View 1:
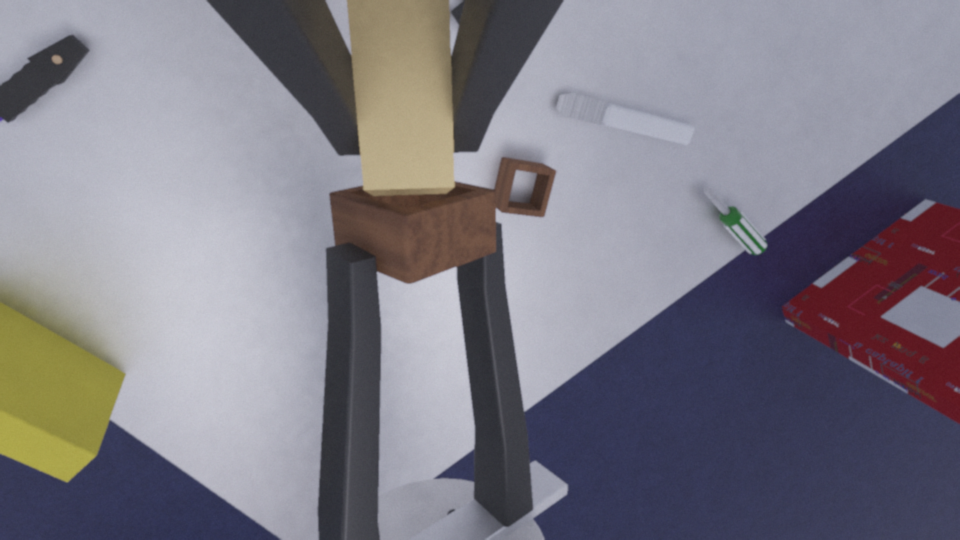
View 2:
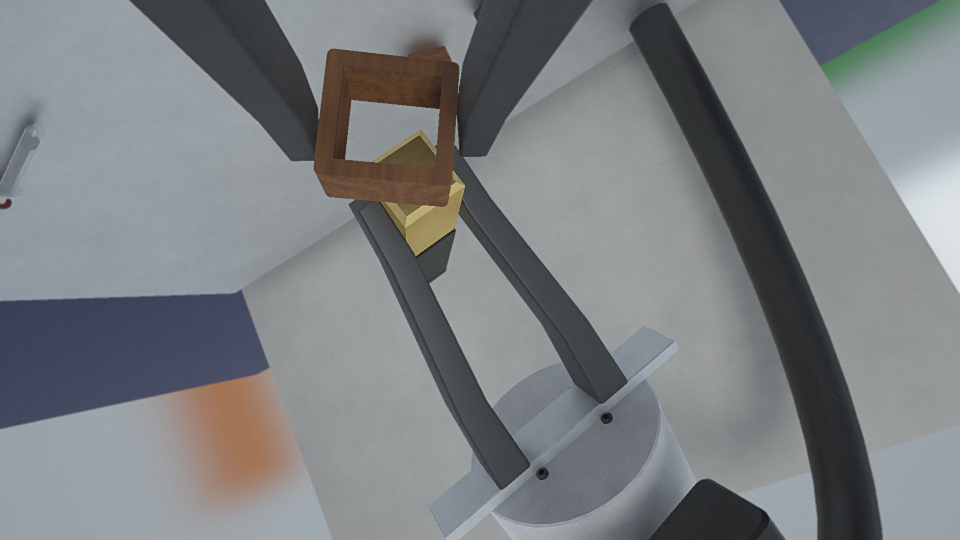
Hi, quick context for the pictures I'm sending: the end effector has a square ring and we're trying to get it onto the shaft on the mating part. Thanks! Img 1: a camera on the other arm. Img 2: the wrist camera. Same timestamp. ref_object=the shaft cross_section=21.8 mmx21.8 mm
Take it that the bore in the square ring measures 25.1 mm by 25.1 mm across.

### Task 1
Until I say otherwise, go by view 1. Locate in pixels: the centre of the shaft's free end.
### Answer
(410, 186)

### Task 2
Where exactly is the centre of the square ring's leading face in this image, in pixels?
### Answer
(413, 191)

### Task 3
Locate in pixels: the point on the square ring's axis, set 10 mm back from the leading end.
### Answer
(414, 225)

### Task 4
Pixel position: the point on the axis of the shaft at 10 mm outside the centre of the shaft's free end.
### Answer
(412, 223)

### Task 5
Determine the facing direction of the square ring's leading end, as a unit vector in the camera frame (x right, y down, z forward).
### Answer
[-0.01, -0.93, -0.37]

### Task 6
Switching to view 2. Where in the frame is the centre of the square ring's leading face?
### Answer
(392, 145)

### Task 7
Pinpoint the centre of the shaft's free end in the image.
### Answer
(413, 175)

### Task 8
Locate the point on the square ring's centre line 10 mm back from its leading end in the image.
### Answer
(390, 130)

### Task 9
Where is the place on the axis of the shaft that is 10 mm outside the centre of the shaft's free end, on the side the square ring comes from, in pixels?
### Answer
(412, 162)

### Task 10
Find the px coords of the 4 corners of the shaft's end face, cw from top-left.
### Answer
(369, 168), (419, 134), (456, 182), (406, 216)

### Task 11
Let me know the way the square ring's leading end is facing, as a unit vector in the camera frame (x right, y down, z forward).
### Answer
[-0.12, 0.19, 0.98]

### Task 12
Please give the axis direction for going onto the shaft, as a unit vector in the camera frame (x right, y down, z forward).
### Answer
[-0.12, 0.19, 0.98]

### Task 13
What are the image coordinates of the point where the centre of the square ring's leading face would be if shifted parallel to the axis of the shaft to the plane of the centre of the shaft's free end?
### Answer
(392, 150)

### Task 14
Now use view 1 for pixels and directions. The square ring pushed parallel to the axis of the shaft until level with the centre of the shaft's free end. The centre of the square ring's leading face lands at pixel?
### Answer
(412, 178)

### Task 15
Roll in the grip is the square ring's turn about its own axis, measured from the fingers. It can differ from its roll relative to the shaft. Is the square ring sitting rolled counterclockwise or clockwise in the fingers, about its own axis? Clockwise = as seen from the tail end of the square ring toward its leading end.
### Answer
Clockwise

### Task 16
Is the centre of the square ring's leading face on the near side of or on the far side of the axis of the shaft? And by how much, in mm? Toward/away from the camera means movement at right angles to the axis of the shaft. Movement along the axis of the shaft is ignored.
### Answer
9 mm to the far side

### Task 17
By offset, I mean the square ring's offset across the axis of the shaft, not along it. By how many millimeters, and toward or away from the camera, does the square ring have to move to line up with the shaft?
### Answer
9 mm toward the camera.

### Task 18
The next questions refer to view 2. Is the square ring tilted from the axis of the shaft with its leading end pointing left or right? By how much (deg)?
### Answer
0°

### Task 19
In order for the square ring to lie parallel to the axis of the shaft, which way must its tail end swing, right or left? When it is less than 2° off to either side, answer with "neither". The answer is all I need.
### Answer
neither
